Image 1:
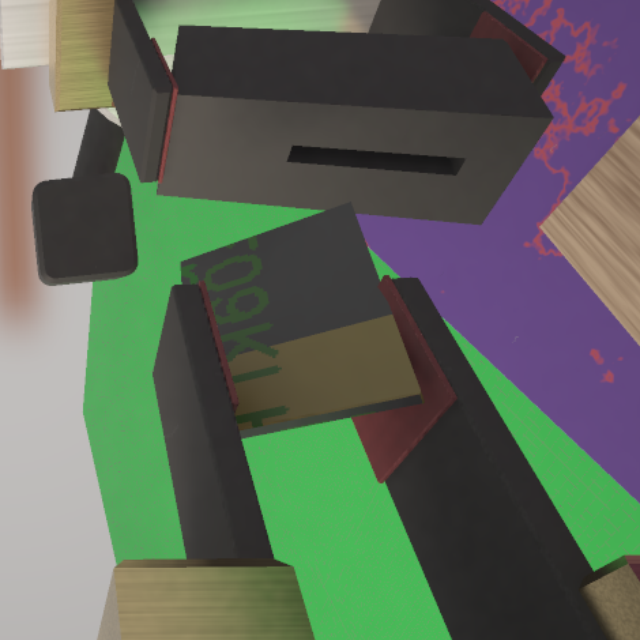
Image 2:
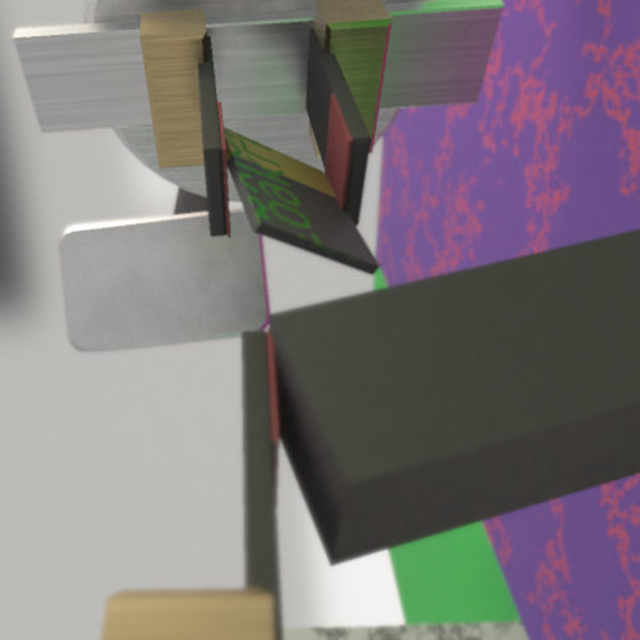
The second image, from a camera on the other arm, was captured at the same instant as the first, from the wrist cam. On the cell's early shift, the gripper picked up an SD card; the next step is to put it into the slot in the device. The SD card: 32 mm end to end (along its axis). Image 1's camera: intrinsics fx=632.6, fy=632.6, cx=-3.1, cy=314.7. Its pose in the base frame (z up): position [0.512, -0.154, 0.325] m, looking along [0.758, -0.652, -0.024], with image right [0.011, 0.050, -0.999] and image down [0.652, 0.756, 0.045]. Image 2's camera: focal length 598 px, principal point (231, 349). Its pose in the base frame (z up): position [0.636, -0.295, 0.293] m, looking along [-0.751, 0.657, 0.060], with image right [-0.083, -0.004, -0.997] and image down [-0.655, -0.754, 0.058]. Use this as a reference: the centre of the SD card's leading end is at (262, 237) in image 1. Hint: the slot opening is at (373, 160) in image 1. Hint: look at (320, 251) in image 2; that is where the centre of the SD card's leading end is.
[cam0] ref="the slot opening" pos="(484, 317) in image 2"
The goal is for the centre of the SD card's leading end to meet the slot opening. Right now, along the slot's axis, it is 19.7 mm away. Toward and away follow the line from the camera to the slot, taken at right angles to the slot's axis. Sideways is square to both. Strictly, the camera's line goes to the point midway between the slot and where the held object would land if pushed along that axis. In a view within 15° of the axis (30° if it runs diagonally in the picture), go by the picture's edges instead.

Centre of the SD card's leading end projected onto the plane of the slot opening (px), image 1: (256, 158)
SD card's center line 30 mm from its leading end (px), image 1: (296, 408)
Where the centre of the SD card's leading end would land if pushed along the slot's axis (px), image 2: (373, 338)
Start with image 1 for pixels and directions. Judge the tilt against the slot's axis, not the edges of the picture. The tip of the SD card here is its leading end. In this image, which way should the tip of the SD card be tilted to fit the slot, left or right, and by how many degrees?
Right, 5 degrees
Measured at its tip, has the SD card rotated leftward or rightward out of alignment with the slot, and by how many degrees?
Leftward, 5°
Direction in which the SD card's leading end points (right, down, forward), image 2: [0.20, 0.70, -0.68]
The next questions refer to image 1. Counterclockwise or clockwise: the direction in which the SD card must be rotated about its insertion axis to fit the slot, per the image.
clockwise
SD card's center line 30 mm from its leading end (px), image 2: (273, 158)
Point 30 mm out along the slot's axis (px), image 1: (410, 297)
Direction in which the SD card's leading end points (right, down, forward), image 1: [0.15, -0.73, 0.67]
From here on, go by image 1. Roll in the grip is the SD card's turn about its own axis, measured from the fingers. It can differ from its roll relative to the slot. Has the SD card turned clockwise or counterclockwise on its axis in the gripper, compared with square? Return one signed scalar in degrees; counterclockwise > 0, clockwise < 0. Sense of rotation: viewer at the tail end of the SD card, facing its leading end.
32
